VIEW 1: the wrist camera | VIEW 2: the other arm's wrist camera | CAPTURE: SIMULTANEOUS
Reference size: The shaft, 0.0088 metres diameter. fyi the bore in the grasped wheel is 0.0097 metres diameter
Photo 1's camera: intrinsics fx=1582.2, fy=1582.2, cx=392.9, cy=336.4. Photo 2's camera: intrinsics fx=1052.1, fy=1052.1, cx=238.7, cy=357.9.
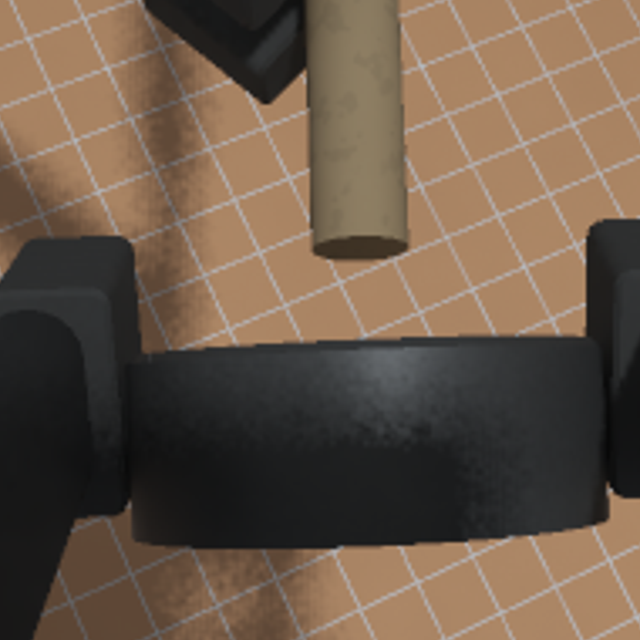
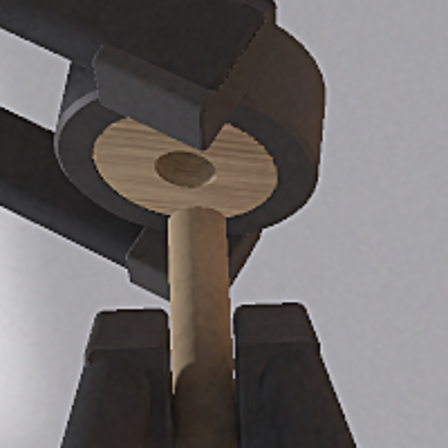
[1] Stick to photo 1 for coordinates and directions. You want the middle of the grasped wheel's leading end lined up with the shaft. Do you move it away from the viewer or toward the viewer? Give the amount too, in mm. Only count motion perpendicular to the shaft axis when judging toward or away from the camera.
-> 1 mm away
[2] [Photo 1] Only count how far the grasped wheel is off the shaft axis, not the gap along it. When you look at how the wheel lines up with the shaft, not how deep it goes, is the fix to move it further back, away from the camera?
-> Yes
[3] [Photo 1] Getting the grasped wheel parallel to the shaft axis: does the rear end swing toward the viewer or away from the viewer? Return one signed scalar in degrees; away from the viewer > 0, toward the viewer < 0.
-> -9
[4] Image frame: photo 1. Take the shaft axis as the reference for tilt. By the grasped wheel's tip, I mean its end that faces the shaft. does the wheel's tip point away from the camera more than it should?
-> no
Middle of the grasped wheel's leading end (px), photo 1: (364, 348)
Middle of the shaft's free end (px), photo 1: (360, 249)
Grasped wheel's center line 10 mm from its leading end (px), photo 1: (368, 462)
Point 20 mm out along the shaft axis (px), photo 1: (367, 471)
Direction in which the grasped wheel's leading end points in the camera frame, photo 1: [-0.04, -1.00, 0.04]
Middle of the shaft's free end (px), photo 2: (196, 221)
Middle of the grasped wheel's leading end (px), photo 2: (185, 170)
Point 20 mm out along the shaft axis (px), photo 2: (192, 113)
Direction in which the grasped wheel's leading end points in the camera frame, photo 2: [-0.11, 0.91, -0.40]
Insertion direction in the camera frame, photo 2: [0.05, 0.92, -0.40]
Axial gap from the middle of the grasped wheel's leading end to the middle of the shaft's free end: 9 mm
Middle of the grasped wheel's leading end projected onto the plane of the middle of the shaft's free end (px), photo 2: (187, 222)
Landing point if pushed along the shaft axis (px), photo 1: (360, 244)
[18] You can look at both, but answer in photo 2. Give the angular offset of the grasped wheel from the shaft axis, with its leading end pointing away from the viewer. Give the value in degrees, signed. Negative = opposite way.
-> 0
